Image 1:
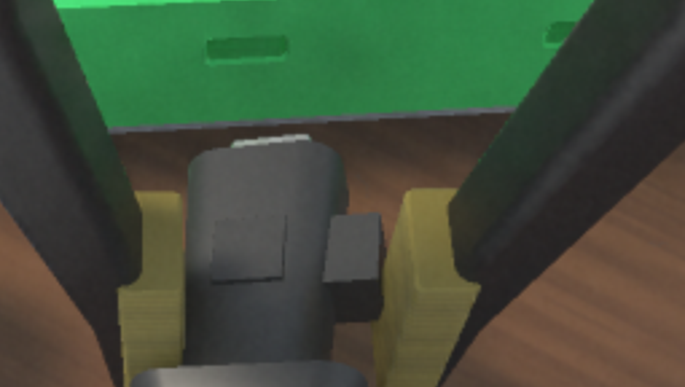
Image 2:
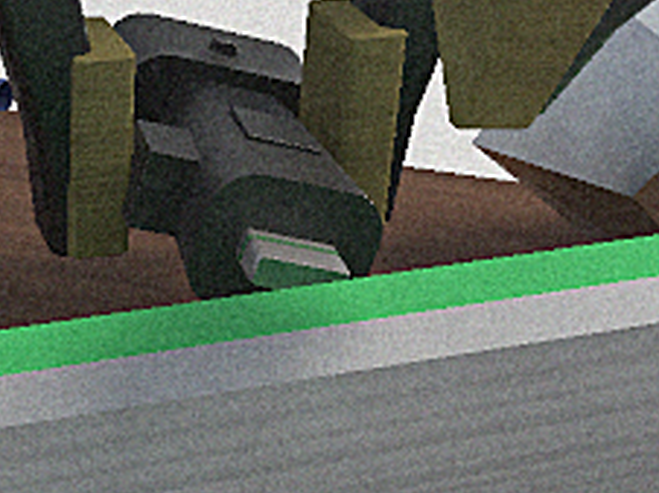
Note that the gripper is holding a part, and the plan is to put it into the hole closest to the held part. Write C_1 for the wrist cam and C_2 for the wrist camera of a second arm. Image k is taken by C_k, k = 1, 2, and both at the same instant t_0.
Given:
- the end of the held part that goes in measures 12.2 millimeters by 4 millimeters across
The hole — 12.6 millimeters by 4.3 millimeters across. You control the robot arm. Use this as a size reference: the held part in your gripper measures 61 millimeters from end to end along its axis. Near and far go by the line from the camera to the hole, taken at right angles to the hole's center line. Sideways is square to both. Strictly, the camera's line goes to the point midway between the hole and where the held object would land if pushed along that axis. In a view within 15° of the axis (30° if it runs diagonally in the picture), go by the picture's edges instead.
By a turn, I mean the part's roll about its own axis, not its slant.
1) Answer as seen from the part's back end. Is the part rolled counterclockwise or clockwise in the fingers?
counterclockwise
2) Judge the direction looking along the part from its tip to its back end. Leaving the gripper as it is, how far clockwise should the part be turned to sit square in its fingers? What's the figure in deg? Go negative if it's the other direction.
-16
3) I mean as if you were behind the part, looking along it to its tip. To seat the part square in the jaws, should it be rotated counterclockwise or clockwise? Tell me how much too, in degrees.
16° clockwise
